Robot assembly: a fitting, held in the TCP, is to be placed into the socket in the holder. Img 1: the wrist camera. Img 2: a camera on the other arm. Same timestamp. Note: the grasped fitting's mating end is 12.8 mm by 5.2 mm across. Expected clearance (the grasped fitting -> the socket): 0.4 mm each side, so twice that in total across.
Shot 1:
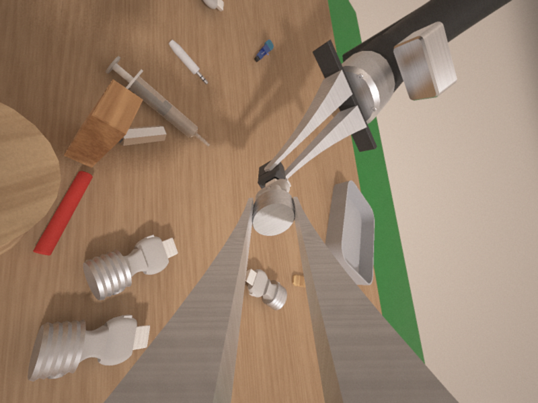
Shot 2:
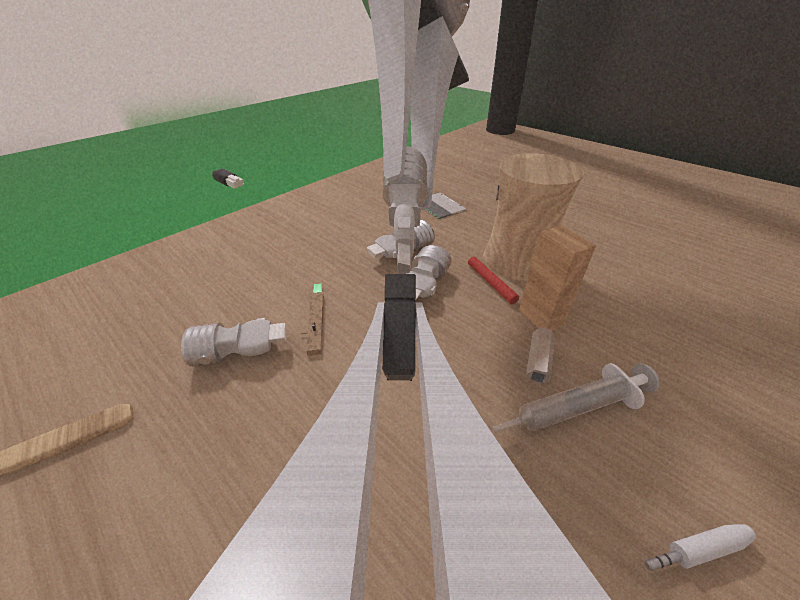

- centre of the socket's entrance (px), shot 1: (272, 182)
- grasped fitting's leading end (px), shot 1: (271, 183)
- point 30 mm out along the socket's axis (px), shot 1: (273, 198)
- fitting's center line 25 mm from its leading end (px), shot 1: (272, 197)
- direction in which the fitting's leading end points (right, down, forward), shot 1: [0.00, -0.43, 0.90]
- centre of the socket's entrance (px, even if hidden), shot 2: (400, 283)
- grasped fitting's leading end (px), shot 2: (404, 269)
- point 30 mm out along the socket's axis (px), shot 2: (401, 220)
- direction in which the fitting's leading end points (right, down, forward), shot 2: [-0.01, 0.94, -0.34]
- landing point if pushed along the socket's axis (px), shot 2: (403, 282)
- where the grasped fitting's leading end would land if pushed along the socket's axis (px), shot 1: (271, 180)
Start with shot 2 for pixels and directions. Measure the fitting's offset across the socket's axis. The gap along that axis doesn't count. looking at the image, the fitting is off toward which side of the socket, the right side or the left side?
the right side
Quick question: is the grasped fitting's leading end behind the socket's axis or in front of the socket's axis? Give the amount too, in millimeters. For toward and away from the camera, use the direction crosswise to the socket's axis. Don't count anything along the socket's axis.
in front, 0.4 mm
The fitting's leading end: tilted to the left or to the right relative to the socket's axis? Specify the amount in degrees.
0°
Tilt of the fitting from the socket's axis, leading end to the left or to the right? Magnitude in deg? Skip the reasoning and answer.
0°
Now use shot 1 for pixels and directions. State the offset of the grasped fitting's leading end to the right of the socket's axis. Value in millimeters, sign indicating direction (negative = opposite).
-0.2
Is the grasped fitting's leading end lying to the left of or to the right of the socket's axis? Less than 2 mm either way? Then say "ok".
ok
